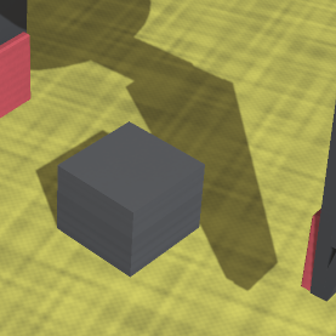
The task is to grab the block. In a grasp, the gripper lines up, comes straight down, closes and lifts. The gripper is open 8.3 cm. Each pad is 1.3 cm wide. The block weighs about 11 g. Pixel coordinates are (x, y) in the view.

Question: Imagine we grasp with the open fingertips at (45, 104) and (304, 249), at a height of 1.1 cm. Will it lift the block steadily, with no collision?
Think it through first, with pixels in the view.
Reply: Way in: clear.
The fingers overlap it by 0.9 cm from their tips.
Width at the pads: 2.4 cm
Once gripped, the pads press on it head-on.
Weight: about 11 g
Center of mass: (129, 197), 1.1 cm horizontally from the middle of where it's gripped
The pads can hold that.
Answer: Yes
